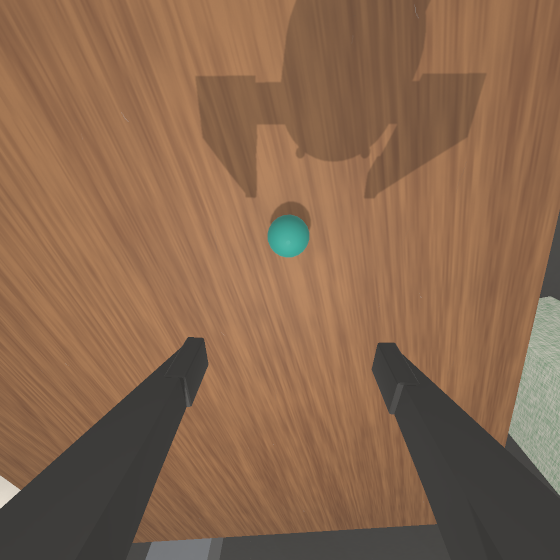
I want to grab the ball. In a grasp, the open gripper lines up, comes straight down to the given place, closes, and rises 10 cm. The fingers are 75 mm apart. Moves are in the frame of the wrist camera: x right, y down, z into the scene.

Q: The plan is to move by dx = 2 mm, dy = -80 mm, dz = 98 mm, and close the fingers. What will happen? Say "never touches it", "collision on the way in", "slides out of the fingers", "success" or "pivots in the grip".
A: success
